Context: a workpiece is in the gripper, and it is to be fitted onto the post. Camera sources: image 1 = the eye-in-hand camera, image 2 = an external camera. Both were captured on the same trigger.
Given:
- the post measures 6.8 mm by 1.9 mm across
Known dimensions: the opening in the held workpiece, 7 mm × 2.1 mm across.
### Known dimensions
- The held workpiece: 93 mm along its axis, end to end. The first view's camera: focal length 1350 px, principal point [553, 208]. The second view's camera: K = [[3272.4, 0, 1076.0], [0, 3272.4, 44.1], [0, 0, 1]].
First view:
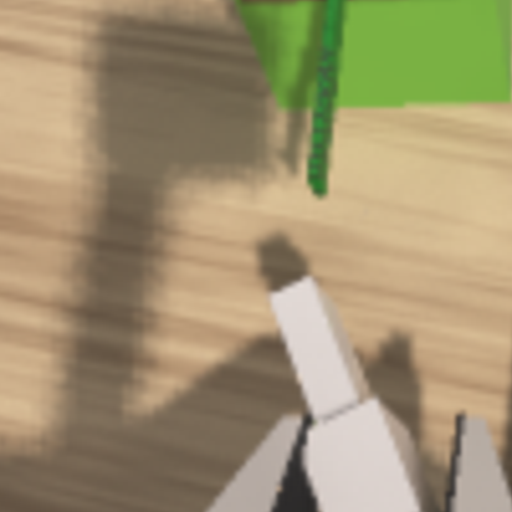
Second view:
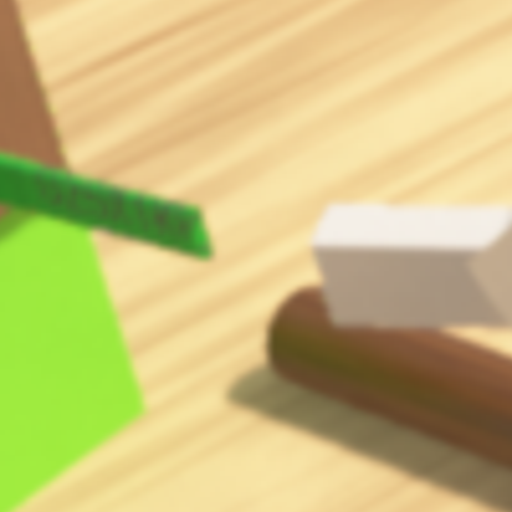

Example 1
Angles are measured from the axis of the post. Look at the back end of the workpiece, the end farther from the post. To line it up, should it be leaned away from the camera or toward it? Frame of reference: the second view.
Toward it

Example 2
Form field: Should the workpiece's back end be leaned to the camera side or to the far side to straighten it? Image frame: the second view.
The back end should be leaned 20° to the camera side.

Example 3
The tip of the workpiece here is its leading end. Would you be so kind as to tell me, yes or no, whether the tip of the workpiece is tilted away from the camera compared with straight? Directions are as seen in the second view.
No

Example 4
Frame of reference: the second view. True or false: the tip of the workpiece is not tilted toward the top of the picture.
True

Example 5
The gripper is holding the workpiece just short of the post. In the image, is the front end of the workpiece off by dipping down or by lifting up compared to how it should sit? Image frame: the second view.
down

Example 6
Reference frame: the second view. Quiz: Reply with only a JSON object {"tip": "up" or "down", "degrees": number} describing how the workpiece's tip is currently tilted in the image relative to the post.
{"tip": "down", "degrees": 13}

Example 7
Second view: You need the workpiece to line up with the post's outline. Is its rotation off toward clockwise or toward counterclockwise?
It's off toward counterclockwise.

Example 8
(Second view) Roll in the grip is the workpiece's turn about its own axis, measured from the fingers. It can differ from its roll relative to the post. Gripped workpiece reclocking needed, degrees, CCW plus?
-11°

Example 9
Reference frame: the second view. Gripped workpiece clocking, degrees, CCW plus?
+11°
